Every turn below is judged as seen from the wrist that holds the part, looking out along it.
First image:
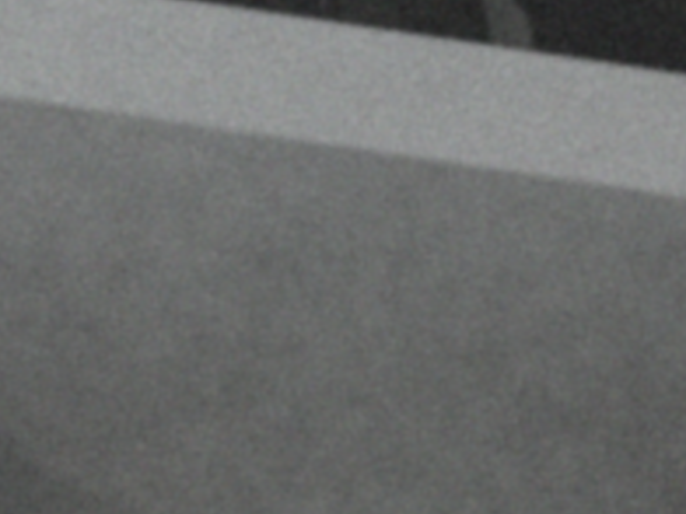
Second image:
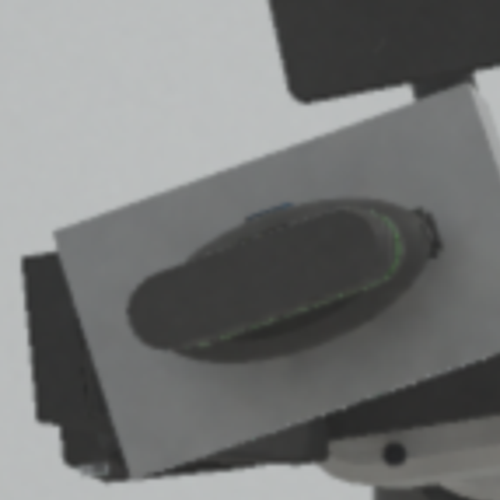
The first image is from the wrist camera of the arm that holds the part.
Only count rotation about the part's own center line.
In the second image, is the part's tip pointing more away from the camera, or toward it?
Toward
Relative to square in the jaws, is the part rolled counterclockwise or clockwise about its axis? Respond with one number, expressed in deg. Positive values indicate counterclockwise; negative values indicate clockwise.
-10
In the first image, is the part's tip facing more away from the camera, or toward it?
Away
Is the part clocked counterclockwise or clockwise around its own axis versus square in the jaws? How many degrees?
Clockwise, 10°
